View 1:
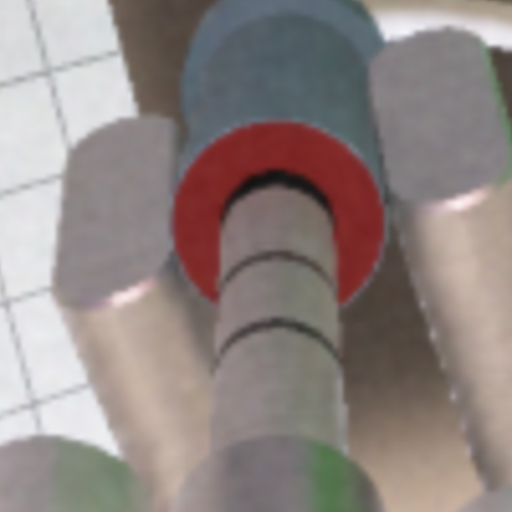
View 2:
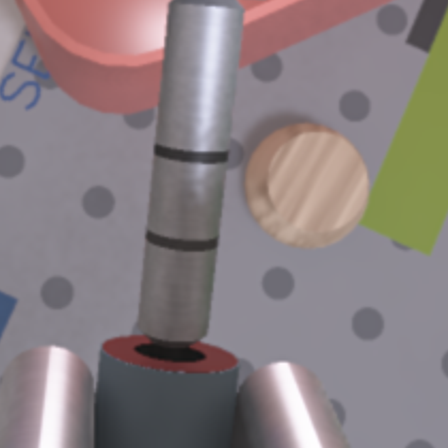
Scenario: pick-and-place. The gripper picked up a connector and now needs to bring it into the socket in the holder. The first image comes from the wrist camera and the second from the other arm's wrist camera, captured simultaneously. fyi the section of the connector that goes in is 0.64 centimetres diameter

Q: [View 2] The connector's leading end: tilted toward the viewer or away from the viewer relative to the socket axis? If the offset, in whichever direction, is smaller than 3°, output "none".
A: Away
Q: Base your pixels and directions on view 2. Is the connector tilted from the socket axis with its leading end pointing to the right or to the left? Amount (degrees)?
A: 0°
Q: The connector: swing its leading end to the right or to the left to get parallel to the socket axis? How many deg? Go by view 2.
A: 0°
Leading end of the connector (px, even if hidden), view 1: (277, 231)
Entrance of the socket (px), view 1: (277, 224)
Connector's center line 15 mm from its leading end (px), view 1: (277, 361)
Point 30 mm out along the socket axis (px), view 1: (263, 426)
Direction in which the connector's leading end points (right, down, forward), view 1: [0.02, -0.35, 0.94]
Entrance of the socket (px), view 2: (170, 352)
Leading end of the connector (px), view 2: (171, 337)
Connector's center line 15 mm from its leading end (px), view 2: (188, 173)
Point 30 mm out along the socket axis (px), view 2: (206, 15)
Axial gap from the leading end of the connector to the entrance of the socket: 1 mm
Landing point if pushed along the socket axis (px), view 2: (169, 353)
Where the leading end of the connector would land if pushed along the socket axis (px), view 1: (277, 224)
